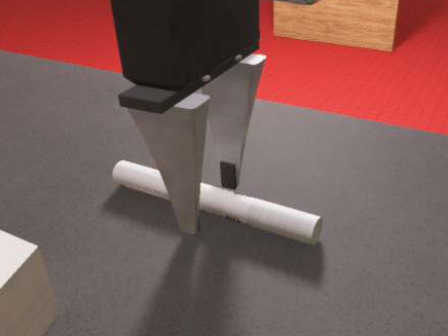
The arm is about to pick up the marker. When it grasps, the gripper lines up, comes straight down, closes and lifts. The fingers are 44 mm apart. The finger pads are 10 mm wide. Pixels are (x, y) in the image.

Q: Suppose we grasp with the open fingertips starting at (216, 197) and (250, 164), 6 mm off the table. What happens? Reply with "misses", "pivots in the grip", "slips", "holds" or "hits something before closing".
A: hits something before closing
